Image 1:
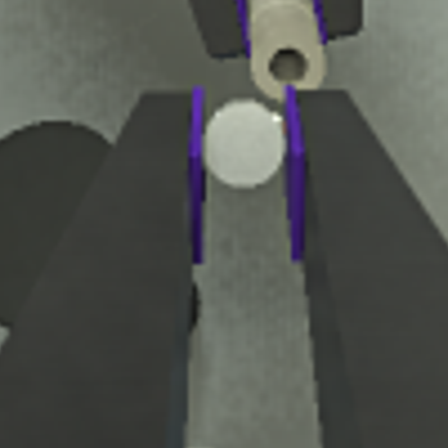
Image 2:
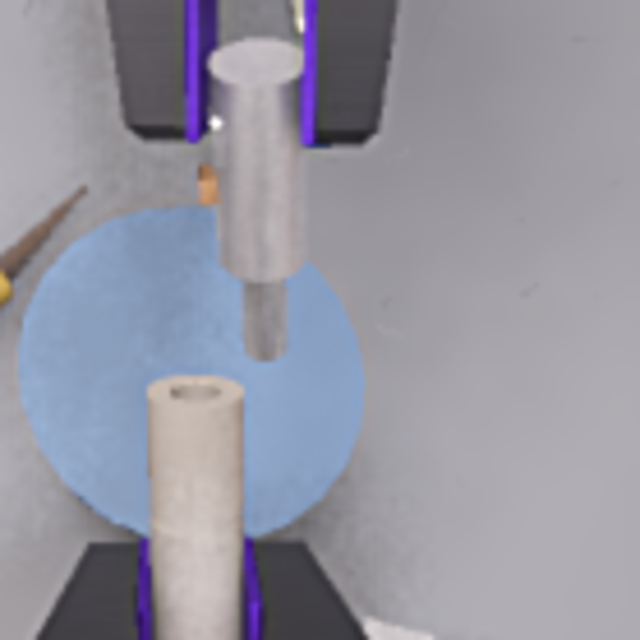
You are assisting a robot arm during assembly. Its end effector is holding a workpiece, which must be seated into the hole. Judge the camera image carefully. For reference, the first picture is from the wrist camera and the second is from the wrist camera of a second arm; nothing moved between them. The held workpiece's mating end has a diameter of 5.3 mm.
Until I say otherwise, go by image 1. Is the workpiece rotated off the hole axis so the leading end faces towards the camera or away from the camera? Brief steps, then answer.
If it were straight, the workpiece would be seen about 23° from end-on
It's seen about 3° from end-on
Its tail end leans 23 - 3 = 20° towards the camera, so its leading end points away from the camera
Answer: Away
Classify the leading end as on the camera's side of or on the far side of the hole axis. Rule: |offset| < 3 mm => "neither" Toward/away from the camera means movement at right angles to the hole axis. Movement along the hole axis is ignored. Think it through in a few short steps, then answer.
Image 1: leading end at [242, 130], hole at [288, 66]
Image 2: leading end at [265, 348], hole at [195, 391]
Let g be the gap along the axis, d the offset away from image 1's camera, and s the offset to the right in image 1
s ≈ -7.7 mm
In image 1 it looks 8.6 mm out along the axis: 0.35 g + 0.94 d + 0.05 s = 8.6
In image 2 it looks 5.0 mm out along the axis: 0.94 g + 0.35 d + 0.03 s = 5.0
Solving: g = 2.3 mm, d = 8.7 mm
Answer: Far side
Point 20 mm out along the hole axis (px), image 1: [295, 118]
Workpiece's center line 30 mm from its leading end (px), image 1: [243, 142]
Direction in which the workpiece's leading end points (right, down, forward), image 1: [-0.04, 0.06, 1.00]
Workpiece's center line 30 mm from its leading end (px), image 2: [259, 122]
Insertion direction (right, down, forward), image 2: [0.00, 0.93, 0.38]
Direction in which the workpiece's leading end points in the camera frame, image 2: [0.04, 0.74, 0.67]
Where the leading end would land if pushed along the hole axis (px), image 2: [265, 367]
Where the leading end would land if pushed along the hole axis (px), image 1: [242, 124]
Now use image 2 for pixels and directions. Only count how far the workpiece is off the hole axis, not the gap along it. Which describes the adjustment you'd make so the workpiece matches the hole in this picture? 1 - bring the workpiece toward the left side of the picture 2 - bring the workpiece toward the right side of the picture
1
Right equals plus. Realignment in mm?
-8.2 mm
